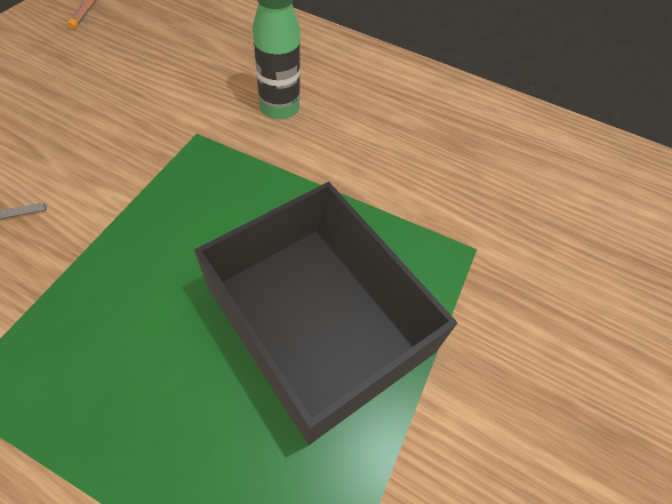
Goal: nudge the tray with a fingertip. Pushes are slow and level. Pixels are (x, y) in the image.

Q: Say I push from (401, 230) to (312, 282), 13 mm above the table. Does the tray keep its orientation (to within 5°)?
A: No.
